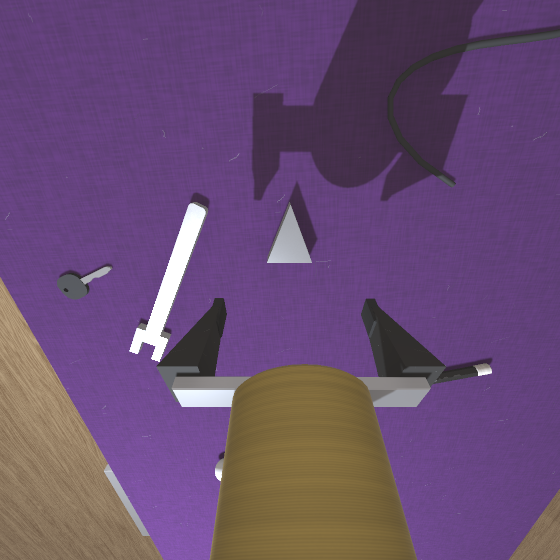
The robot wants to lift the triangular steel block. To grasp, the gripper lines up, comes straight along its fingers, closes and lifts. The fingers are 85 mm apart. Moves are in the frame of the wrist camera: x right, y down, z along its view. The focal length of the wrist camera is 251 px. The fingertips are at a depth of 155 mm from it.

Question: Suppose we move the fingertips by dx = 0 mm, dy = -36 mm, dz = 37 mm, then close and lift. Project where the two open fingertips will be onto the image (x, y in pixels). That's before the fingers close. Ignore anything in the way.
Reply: (236, 254) and (347, 255)

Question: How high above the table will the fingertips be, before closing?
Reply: 23 mm

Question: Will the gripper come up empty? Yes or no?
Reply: Yes
